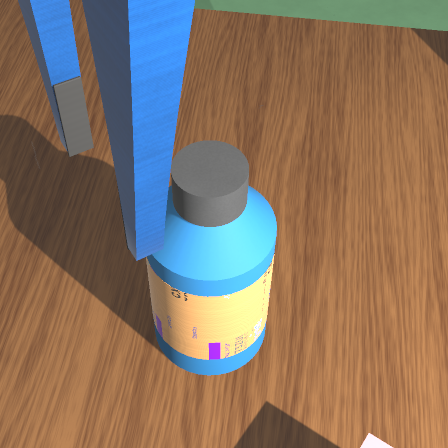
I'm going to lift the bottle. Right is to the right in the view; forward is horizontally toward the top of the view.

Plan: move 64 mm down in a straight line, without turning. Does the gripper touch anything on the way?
No.
